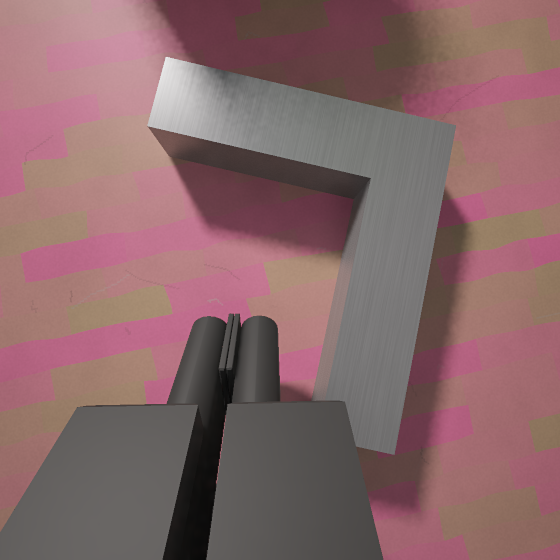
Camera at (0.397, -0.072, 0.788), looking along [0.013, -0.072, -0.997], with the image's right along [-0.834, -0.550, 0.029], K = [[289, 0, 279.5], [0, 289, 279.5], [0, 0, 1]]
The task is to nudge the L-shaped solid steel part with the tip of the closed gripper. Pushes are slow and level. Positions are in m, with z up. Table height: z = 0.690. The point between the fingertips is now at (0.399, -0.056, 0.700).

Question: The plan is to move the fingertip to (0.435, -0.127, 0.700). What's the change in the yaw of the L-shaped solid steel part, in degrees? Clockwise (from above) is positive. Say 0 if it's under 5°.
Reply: 20

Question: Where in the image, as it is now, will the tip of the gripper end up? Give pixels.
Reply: (266, 90)

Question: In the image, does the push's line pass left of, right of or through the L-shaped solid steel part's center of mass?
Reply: Left of it

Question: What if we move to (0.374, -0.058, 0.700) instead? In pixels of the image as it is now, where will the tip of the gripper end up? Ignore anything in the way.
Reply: (310, 380)
